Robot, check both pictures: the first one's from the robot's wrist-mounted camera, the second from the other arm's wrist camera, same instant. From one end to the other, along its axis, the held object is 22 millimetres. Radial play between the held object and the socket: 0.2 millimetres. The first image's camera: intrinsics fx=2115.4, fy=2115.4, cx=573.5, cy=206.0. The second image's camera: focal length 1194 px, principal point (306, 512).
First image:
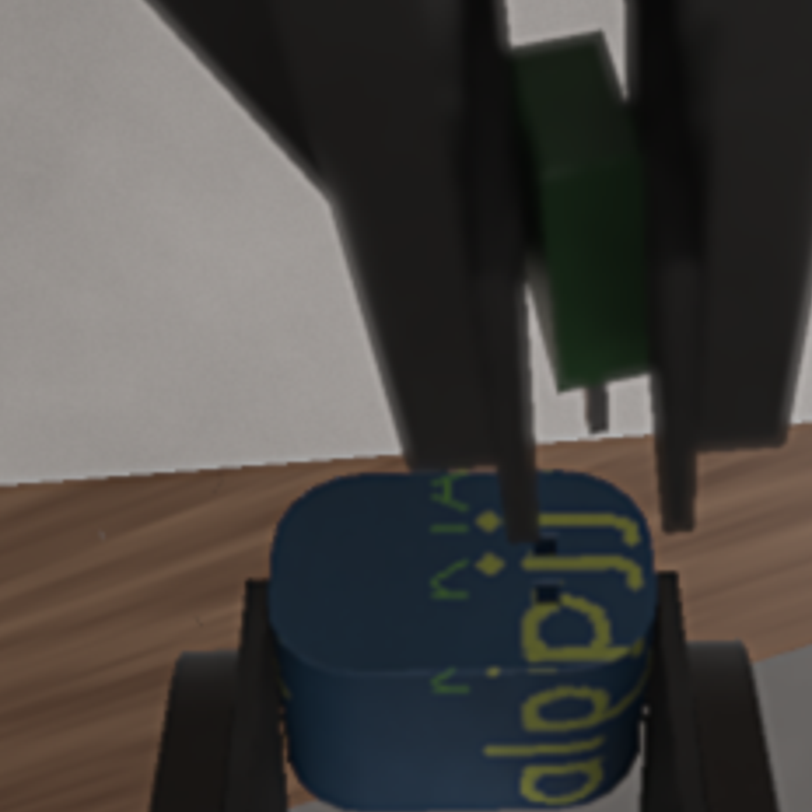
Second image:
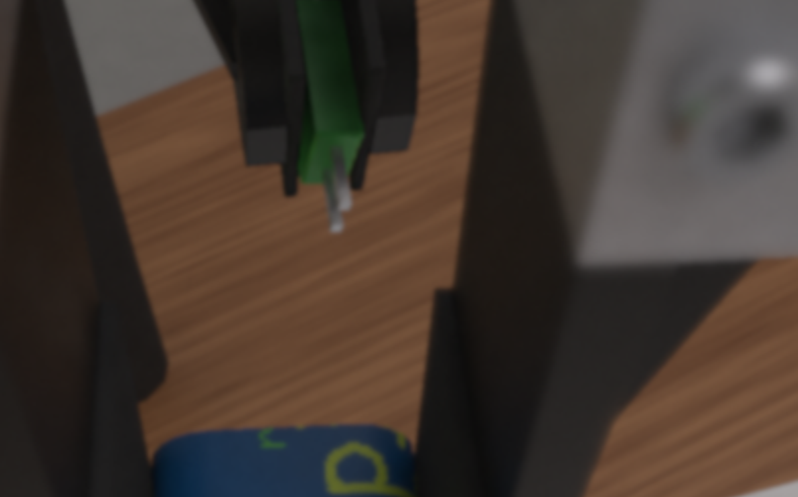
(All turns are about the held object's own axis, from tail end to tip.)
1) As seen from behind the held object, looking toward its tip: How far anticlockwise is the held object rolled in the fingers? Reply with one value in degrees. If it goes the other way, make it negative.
9.7
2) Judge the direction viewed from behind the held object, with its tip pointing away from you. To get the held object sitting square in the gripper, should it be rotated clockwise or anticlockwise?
Clockwise
